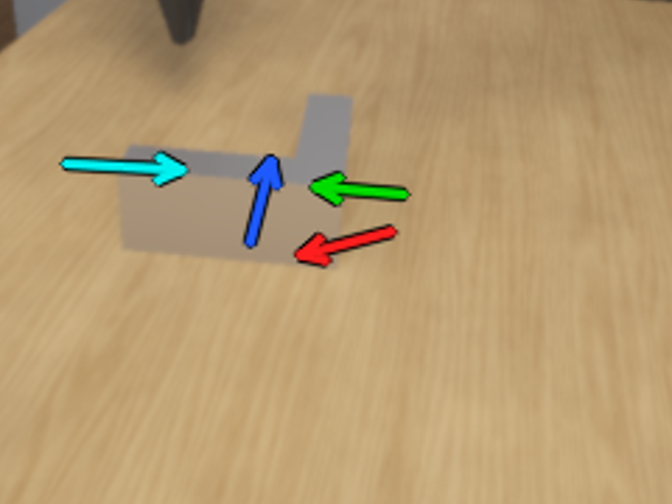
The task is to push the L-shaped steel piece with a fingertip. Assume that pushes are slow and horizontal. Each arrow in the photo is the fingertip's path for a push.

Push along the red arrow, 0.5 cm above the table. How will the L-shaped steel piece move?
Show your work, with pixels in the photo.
The push goes from [391, 231] to [301, 255].
In the photo, it goes mostly left.
The center of mass is at [272, 188]. Projected to the push's height, it's at [271, 215].
The push's line passes below the center of mass.
Pushing left, below the center of mass, turns it clockwise.
Answer: It slides, and turns clockwise by about 20° (seen from above).
